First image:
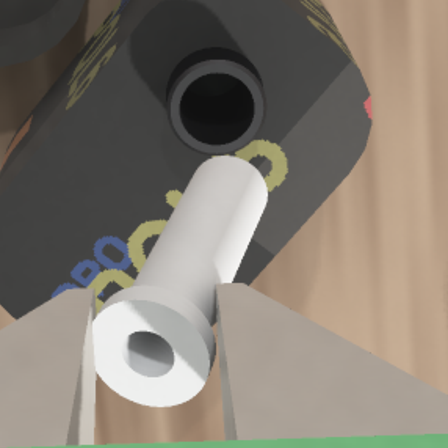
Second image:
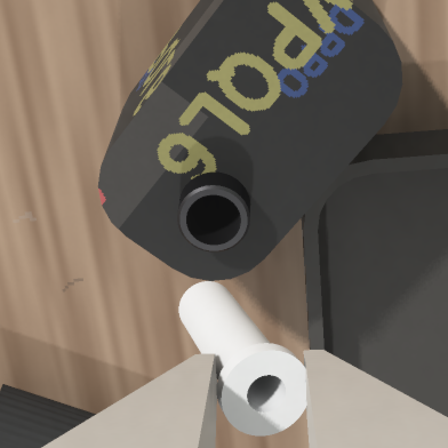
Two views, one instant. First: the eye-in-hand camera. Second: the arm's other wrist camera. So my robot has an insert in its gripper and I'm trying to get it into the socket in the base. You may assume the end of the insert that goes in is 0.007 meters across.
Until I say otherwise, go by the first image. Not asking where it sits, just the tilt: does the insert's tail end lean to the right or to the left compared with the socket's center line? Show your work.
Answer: Tip at [229, 190]
20 mm back along its center line: [170, 309]
If it were straight, that would be at [242, 280]
The difference has a component of 76.6 px to the left
At about 12.99 px/mm, that's 76.6 / 12.99 = 5.9 mm
Its tail end leans asin(5.9 / 20) = 17° that way, so its tip points to the right
Answer: Left
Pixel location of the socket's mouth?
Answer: [216, 109]
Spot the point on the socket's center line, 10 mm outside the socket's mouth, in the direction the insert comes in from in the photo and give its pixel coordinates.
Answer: [221, 137]
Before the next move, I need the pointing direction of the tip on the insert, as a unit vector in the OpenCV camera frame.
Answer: [0.30, -0.46, 0.84]
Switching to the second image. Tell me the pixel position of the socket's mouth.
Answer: [213, 220]
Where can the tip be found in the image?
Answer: [206, 307]
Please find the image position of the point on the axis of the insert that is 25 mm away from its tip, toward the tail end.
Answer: [263, 388]
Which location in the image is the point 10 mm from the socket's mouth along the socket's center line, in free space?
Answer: [211, 249]
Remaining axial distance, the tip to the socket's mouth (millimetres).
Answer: 26.3 mm
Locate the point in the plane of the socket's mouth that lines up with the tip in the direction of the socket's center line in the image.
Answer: [213, 221]
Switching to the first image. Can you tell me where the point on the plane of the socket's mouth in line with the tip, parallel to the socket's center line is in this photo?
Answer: [217, 107]
